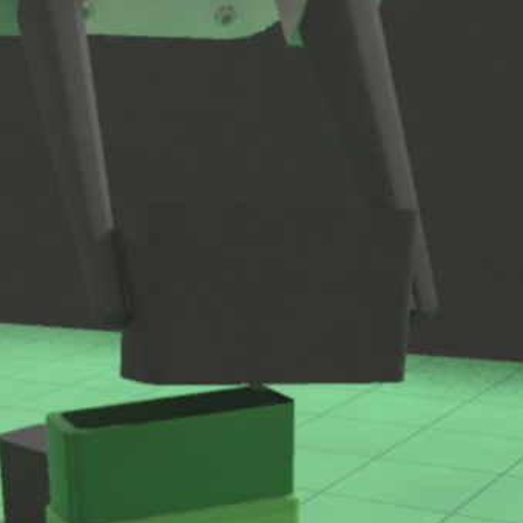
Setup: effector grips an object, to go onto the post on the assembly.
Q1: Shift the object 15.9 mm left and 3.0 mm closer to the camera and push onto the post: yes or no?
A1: No. Tilt the object's back end 3° left and 9° closer to the camera, pivoting on its lower end. Then make that move, and push it straight on.
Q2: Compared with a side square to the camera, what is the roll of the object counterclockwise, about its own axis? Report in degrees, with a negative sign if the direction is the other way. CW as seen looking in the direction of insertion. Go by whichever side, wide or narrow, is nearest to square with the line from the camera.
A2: +25
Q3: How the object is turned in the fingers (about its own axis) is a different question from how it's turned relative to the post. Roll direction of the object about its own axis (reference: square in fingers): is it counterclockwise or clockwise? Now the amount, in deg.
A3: 5° counterclockwise
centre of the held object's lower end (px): (260, 379)
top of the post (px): (169, 407)
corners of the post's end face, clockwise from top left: (42, 413), (260, 383), (299, 401), (66, 434)
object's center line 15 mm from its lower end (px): (265, 292)
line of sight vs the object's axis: 86°
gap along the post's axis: 3.7 mm
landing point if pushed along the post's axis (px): (260, 400)
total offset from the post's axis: 16.2 mm
